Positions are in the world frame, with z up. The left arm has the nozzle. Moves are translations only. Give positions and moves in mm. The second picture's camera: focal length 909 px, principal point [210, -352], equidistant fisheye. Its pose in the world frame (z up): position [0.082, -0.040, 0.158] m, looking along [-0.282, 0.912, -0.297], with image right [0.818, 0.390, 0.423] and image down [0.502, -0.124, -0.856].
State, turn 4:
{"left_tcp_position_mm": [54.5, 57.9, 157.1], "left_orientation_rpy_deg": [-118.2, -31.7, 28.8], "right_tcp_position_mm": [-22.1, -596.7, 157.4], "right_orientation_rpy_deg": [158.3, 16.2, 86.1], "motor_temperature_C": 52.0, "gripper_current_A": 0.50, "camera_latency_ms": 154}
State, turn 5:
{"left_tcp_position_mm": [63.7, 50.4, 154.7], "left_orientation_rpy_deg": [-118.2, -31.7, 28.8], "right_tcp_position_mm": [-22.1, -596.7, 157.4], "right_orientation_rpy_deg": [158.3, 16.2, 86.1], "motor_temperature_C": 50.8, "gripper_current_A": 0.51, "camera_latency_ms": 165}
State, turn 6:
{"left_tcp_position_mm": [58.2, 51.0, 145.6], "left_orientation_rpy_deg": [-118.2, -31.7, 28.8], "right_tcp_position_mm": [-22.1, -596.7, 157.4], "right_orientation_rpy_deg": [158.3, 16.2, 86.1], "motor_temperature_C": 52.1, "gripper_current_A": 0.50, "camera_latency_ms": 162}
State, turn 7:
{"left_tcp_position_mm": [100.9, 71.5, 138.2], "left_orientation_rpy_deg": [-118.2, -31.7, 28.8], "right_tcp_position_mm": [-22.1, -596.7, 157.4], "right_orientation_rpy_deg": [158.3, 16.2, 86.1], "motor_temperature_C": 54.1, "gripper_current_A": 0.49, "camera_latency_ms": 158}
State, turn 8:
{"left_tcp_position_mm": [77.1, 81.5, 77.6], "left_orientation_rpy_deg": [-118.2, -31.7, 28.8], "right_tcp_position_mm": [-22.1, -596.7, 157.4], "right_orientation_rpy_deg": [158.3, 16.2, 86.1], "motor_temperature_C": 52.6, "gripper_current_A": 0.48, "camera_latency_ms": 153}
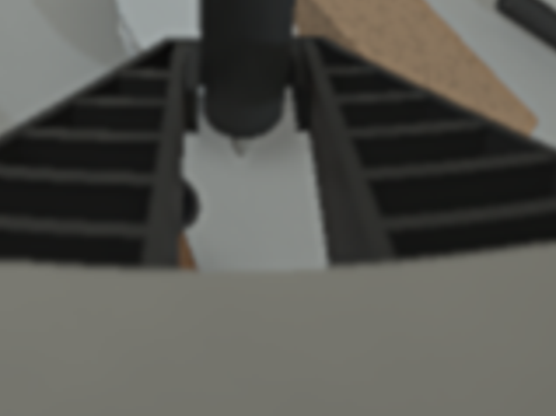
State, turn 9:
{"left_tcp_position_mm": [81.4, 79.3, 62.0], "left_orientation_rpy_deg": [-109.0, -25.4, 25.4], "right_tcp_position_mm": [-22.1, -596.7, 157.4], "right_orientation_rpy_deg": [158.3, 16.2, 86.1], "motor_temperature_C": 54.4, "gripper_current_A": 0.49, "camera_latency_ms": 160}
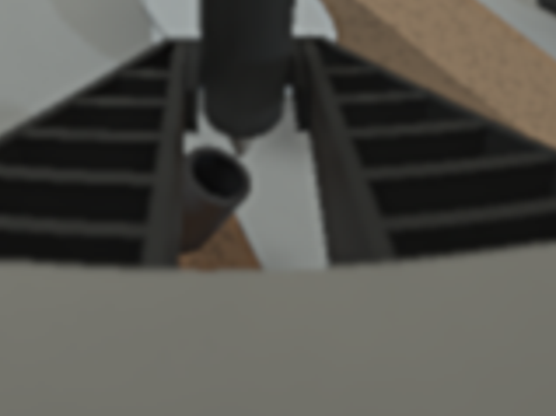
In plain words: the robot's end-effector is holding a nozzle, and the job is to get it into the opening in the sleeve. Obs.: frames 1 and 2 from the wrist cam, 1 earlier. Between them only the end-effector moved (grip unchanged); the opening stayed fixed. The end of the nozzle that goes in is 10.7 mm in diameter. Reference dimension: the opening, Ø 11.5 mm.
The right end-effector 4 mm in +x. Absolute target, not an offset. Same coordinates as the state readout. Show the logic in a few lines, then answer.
Now at [-22.1, -596.7, 157.4]
Move by [4.0, 0.0, 0.0]
x: -22.1 + 4.0 = -18.1
y: -596.7 + 0.0 = -596.7
z: 157.4 + 0.0 = 157.4
So: [-18.1, -596.7, 157.4]
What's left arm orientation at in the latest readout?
[-109.0, -25.4, 25.4]
